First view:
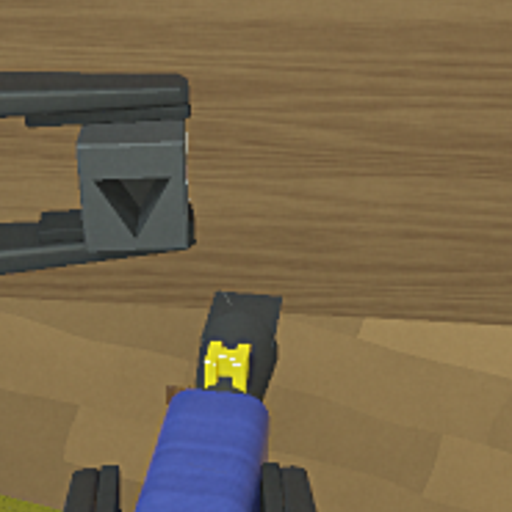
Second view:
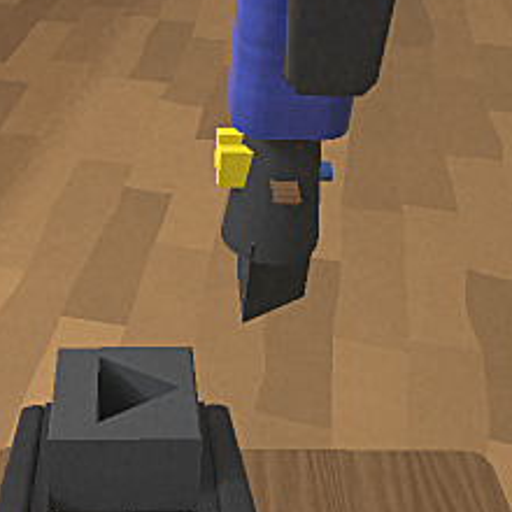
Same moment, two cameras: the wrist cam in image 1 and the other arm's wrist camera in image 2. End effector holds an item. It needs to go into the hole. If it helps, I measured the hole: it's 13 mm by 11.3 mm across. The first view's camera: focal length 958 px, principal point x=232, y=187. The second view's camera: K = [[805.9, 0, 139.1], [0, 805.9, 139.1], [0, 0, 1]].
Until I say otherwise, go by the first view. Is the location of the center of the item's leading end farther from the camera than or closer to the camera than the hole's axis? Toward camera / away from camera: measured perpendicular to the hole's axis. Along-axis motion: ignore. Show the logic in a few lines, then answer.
The first view: tip at x=248, y=309, hole at x=133, y=199
The second view: tip at x=260, y=296, hole at x=125, y=387
Let g be the gap along the axis, d the offset away from the first view's camera, and s the offset to the right in the first view
s ≈ 19.6 mm
In the first view it looks 16.5 mm out along the axis: 0.41 g + 0.9 d - 0.14 s = 16.5
In the second view it looks 13.5 mm out along the axis: 0.74 g - 0.02 d + 0.67 s = 13.5
Solving: g = 1.1 mm, d = 20.9 mm
Answer: Farther
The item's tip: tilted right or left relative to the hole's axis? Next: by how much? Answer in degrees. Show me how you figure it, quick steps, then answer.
Tip at x=248, y=309
30 mm back along its center line: x=223, y=413
If it were straight, that would be at x=260, y=413
The difference has a component of 36.4 px left
At about 6.86 px/mm, that's 36.4 / 6.86 = 5.3 mm
Its rear end leans asin(5.3 / 30) = 10° that way, so its tip points right
Answer: Right, 10°
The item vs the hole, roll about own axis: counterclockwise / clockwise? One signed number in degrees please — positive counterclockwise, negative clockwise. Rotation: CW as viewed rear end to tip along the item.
-2
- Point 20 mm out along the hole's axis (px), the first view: x=125, y=253
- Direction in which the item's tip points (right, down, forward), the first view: [0.14, -0.39, 0.91]
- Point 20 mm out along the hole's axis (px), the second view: x=125, y=264
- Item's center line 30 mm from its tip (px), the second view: x=281, y=141
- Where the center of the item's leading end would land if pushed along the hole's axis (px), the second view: x=260, y=302
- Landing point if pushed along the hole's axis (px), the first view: x=248, y=306
